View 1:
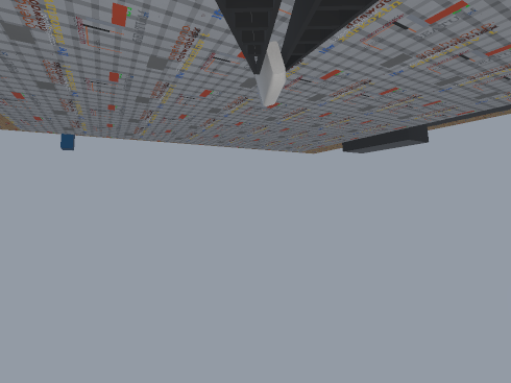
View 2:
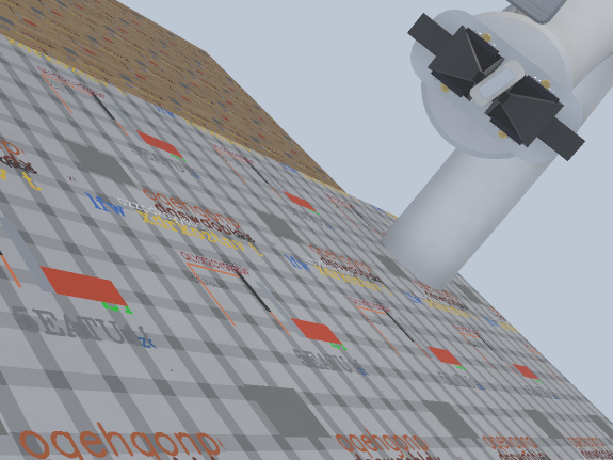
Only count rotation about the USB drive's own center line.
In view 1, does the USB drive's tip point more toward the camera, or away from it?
away
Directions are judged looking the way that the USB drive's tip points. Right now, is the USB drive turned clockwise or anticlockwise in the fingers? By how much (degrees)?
anticlockwise, 14 deg
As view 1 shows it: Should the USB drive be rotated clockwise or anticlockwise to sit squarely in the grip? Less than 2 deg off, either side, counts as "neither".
clockwise
